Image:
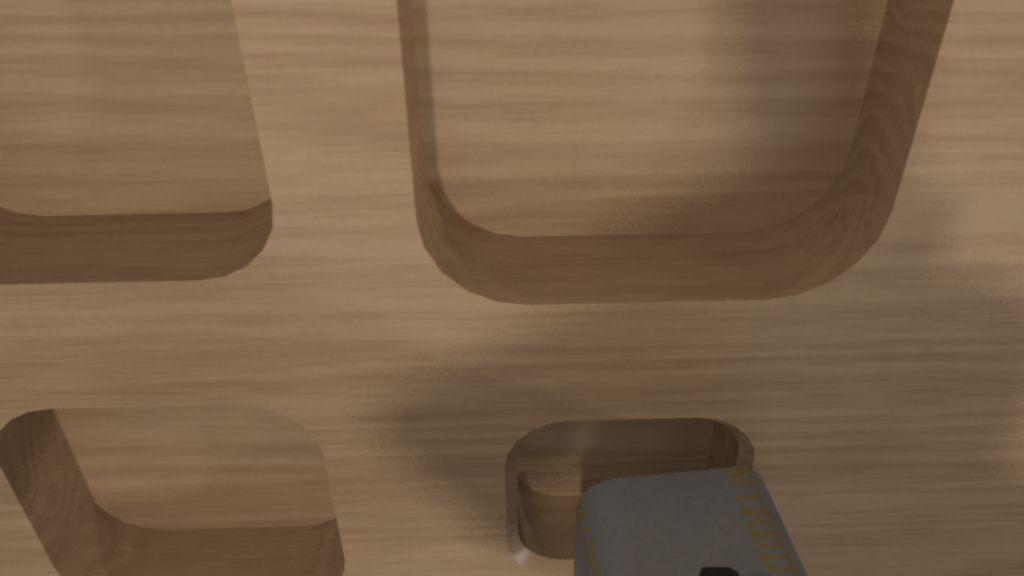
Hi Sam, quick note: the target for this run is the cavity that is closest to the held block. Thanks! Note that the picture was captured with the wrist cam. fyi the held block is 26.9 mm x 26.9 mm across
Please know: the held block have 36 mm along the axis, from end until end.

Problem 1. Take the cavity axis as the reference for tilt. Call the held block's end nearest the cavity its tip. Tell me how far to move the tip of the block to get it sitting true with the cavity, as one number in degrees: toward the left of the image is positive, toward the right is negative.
-5.8°
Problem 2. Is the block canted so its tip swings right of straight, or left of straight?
Left
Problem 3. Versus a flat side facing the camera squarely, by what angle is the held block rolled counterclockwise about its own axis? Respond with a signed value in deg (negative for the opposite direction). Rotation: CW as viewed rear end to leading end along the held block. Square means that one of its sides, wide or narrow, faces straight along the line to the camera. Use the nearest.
-16.4
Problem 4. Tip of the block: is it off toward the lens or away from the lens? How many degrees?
Away from the lens, 2.3°
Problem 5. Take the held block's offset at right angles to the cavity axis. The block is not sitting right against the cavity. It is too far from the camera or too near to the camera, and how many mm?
Too far from the camera, by 4 mm.
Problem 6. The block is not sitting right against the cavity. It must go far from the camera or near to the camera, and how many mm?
Near to the camera, by 4 mm.
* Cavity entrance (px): [625, 503]
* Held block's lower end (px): [665, 536]
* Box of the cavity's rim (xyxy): [517, 425, 749, 570]
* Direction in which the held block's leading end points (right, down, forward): [-0.12, -0.56, 0.82]
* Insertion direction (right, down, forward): [-0.03, -0.61, 0.79]
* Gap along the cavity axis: 4 mm
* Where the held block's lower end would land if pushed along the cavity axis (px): [661, 516]
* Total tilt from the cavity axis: 6.2°
